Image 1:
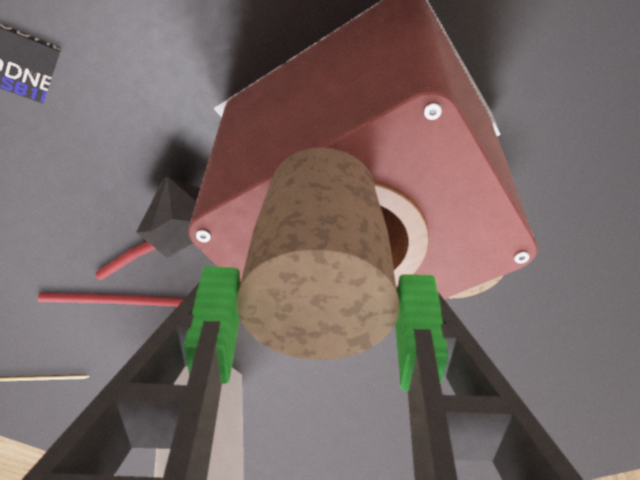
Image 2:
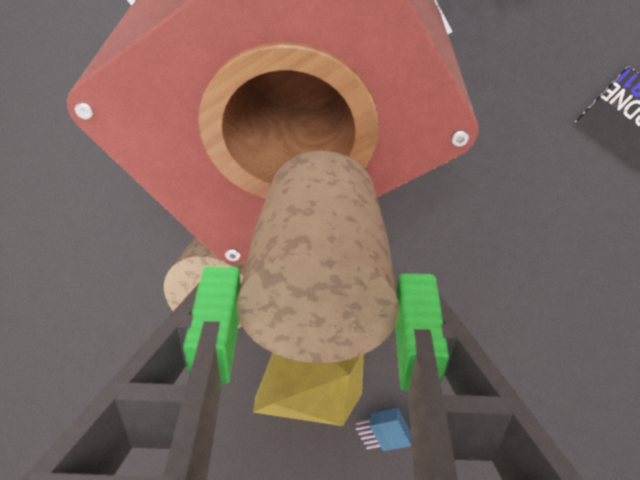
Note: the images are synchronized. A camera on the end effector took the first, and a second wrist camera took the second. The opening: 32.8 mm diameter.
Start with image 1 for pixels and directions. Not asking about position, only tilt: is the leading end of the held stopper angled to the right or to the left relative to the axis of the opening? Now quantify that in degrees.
0 degrees
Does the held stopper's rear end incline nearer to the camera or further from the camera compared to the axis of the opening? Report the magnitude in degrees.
0 degrees
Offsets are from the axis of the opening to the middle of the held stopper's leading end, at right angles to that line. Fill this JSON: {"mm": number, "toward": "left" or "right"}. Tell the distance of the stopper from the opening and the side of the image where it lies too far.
{"mm": 8.0, "toward": "left"}
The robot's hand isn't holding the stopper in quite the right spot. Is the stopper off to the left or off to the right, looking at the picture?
It's off to the left.
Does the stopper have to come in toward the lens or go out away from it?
out
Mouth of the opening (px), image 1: (351, 245)
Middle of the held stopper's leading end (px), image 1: (322, 191)
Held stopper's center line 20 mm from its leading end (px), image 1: (320, 242)
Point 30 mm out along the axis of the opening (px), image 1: (352, 325)
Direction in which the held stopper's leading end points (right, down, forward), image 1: [0.02, -0.66, 0.75]
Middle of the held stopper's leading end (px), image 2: (322, 195)
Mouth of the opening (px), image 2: (288, 132)
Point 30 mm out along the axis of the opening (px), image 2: (279, 208)
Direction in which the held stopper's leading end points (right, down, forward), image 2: [0.02, -0.66, 0.75]
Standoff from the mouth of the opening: 0.2 mm
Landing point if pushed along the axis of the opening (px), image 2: (322, 194)
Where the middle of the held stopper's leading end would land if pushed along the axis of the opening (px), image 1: (322, 191)
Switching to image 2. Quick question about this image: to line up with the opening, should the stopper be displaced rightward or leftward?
It should be displaced leftward.
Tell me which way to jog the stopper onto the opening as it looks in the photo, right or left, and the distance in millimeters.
Left, 9.8 millimeters
